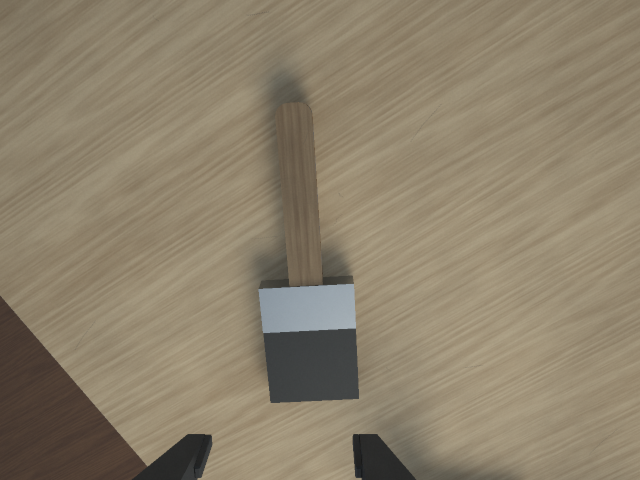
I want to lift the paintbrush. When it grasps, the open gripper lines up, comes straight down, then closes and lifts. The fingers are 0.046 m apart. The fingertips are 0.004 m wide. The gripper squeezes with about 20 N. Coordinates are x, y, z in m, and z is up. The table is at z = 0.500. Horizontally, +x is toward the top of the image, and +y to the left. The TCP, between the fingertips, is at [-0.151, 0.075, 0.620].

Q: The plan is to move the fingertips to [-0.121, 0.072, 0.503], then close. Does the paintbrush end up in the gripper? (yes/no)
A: yes
